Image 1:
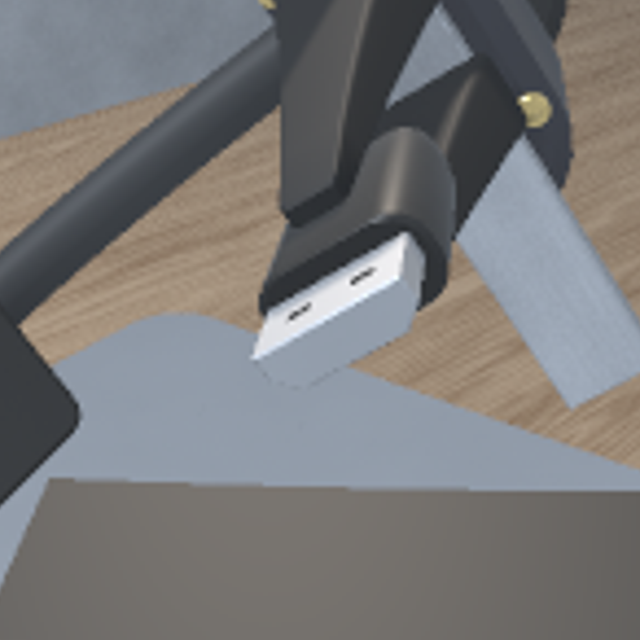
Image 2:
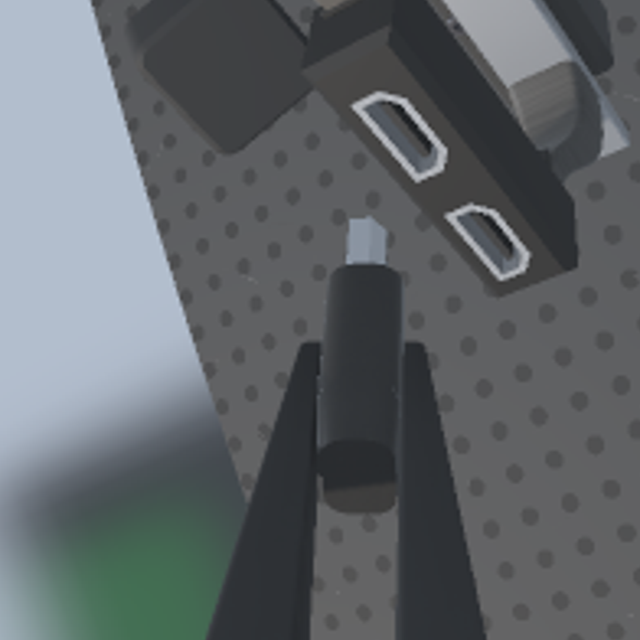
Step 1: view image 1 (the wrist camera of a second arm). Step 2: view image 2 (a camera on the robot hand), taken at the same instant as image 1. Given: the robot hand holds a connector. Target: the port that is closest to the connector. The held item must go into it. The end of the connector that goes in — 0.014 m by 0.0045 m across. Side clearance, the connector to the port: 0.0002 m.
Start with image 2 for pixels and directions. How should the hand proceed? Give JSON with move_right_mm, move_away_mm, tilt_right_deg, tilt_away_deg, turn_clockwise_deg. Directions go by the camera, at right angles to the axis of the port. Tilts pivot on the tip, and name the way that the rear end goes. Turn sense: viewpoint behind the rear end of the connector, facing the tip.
{"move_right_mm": 3.0, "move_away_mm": -3.0, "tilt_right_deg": -2, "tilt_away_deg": 1, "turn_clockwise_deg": -32}
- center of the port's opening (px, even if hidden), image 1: (305, 558)
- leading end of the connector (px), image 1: (340, 340)
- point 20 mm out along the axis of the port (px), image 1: (334, 398)
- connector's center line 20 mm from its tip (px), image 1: (363, 240)
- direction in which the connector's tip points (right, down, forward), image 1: [-0.01, 0.43, -0.90]
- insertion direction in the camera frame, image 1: [0.00, 0.47, -0.88]
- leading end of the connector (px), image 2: (370, 256)
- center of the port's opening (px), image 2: (405, 134)
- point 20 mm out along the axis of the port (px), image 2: (396, 233)
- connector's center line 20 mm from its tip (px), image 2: (363, 376)
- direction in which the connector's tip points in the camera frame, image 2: [0.00, -0.77, 0.63]
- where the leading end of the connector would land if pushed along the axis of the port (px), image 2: (382, 148)
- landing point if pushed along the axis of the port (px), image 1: (309, 506)
